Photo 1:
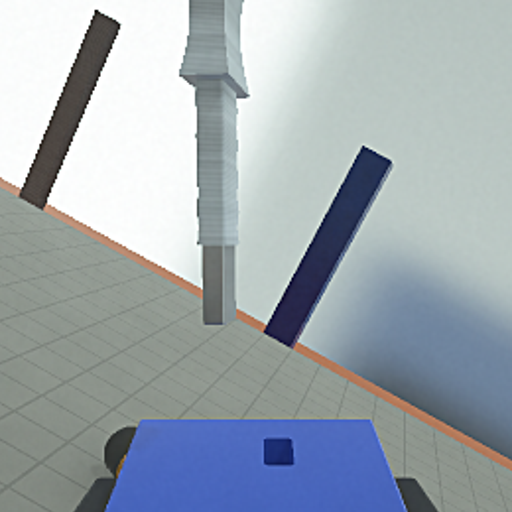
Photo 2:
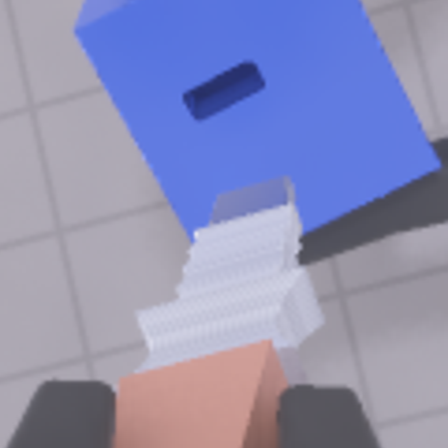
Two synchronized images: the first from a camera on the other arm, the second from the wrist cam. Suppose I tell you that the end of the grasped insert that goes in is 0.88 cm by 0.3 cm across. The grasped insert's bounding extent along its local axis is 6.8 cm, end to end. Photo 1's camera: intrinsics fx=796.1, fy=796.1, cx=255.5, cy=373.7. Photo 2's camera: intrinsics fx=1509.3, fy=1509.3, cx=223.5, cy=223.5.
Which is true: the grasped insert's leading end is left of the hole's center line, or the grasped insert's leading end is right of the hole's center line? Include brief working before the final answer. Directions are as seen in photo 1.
Leading end at (220, 321), hole at (278, 451)
Gap along the axis ≈ 18.9 mm
Pushed straight in, it lands at (221, 450)
Its miss has a component of 56.5 px left
Scale that way ≈ 7.05 px/mm
Offset = 56.5 / 7.05 = 8.0 mm
Answer: left
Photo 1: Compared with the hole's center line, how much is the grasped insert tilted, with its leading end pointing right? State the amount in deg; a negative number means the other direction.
0
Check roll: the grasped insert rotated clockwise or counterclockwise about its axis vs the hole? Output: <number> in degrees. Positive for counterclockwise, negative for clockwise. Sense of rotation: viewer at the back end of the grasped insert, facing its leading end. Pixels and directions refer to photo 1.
-8
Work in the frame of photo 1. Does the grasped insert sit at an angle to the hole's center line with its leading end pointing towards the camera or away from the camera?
towards
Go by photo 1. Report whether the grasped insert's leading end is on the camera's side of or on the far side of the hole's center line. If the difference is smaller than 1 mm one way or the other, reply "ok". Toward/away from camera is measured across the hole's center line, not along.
ok
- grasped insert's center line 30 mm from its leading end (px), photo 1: (217, 88)
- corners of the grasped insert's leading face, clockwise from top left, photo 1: (203, 324), (215, 318), (235, 318), (224, 324)
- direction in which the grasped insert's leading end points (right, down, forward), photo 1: [0.01, 0.99, 0.17]
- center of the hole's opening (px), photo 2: (223, 91)
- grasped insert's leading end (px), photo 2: (256, 195)
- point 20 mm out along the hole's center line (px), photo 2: (226, 136)
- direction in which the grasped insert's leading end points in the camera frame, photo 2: [0.11, -0.40, 0.91]
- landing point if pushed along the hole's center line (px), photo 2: (251, 147)
